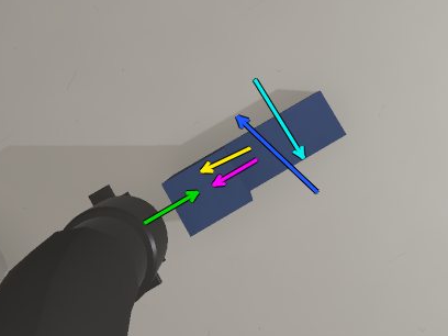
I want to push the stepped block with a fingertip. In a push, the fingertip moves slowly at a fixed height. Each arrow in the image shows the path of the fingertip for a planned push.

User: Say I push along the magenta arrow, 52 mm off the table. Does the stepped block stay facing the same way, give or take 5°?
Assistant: Yes
